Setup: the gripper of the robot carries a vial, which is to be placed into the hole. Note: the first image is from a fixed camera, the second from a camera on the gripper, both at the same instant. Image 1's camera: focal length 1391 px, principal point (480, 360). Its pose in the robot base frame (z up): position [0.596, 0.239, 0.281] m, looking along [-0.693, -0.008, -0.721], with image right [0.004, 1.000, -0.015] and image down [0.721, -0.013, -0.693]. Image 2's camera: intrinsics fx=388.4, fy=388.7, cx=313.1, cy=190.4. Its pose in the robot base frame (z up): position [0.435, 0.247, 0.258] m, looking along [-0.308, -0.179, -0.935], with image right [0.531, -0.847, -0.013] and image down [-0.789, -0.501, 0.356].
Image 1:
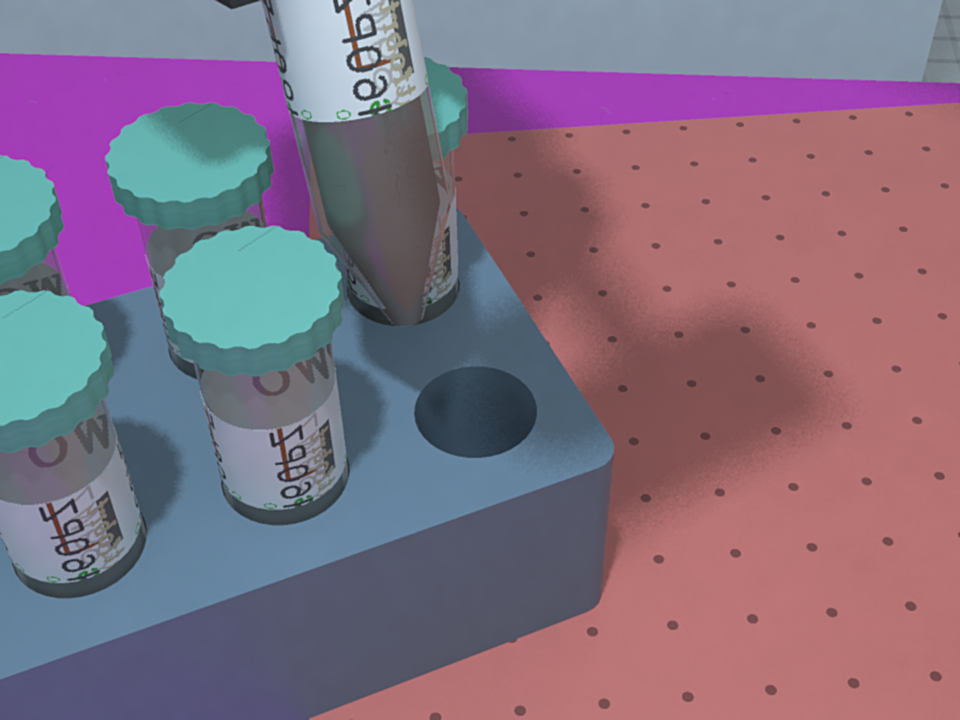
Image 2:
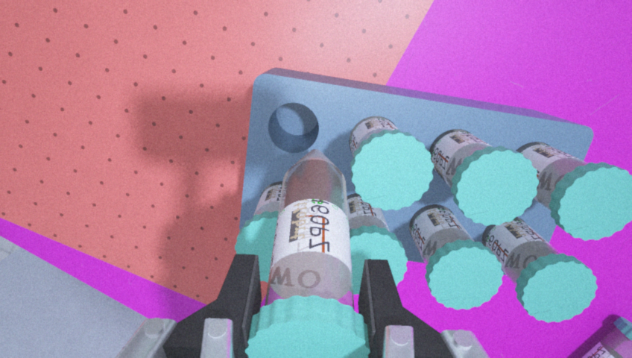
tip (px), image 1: (407, 318)
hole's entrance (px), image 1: (475, 410)
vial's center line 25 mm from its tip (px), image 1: (383, 208)
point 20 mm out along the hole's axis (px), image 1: (473, 346)
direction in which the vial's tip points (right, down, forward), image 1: [0.16, 0.84, 0.51]
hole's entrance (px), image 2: (293, 128)
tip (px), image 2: (315, 155)
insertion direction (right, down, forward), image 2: [0.01, -0.36, 0.93]
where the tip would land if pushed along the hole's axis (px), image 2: (315, 140)
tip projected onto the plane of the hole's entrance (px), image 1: (414, 414)
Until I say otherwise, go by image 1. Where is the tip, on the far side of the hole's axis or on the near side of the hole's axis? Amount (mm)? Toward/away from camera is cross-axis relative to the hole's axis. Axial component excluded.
0.2 mm to the near side
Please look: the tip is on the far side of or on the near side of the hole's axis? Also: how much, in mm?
0.2 mm to the near side
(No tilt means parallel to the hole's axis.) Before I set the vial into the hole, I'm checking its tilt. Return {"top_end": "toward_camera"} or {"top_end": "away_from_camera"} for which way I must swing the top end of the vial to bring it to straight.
{"top_end": "toward_camera"}
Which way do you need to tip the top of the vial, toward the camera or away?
toward
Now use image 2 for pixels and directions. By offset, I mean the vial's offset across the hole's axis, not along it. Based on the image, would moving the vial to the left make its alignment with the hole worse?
No
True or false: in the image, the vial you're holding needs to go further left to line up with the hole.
True
